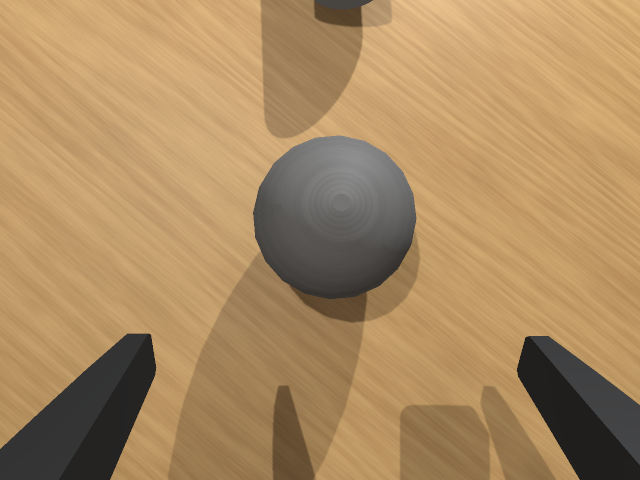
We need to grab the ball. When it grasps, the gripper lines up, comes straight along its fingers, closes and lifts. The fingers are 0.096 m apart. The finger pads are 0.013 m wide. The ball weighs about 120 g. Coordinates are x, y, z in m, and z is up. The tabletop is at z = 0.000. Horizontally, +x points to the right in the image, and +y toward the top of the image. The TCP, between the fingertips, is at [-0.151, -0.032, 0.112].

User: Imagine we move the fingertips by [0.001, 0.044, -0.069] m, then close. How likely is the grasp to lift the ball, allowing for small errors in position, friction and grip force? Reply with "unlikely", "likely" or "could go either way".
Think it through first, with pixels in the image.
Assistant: Open fingertips: [216, 222] and [439, 226]
Their height above the table: 0.044 m
Way in: clear.
The fingers overlap it by 0.027 m from their tips.
Width at the pads: 0.068 m
Once gripped, the pads press on it about 15° from head-on.
Weight: about 120 g
Center of mass: [334, 218]
The pads can hold that.
Answer: likely

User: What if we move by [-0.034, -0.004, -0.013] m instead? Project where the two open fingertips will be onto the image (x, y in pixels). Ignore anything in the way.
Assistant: [47, 358] and [385, 359]

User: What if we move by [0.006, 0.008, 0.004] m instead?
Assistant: [175, 320] and [550, 323]

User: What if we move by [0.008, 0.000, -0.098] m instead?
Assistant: [240, 320] and [436, 322]

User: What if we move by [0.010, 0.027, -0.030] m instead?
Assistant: [218, 255] and [502, 259]
